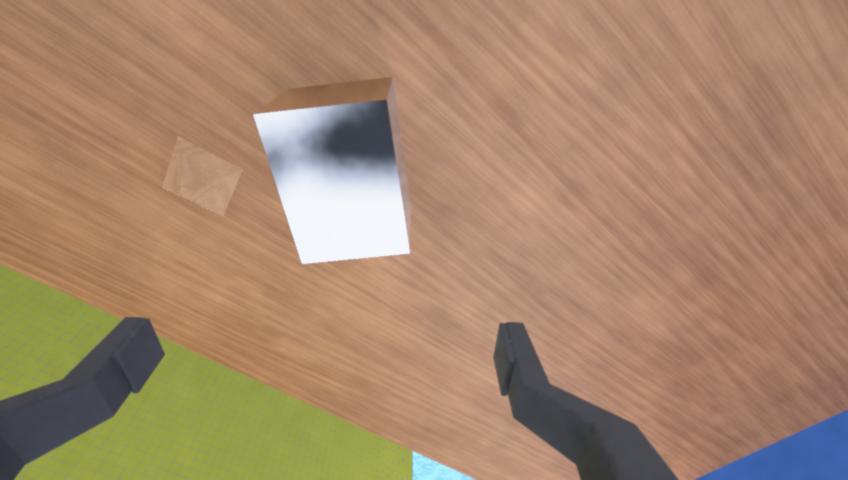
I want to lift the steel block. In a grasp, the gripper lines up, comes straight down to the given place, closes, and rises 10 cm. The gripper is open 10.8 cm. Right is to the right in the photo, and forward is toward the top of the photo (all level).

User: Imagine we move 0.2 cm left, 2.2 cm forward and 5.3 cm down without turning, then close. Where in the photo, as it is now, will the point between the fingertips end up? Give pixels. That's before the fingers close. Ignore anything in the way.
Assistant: (340, 203)

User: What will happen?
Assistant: The fingers miss it, and close on air.

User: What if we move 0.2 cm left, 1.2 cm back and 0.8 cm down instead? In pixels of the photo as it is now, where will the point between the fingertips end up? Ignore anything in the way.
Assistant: (332, 346)

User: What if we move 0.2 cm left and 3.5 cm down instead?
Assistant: (340, 272)
